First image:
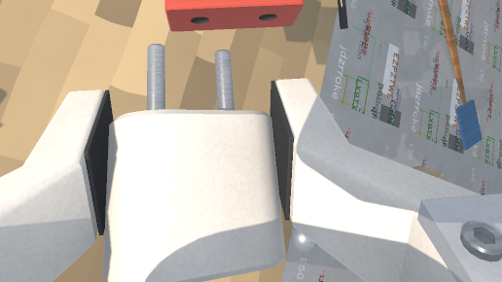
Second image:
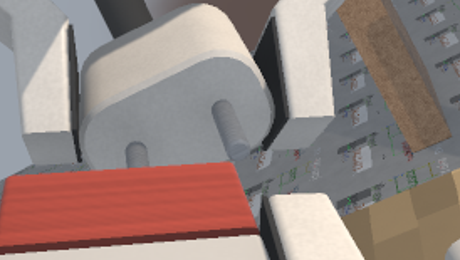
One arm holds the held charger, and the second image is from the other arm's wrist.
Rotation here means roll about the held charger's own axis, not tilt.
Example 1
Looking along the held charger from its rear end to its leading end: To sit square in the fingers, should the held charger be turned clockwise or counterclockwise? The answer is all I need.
counterclockwise

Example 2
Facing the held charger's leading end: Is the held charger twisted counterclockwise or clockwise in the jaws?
counterclockwise

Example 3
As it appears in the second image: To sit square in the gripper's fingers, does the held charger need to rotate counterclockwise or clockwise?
clockwise
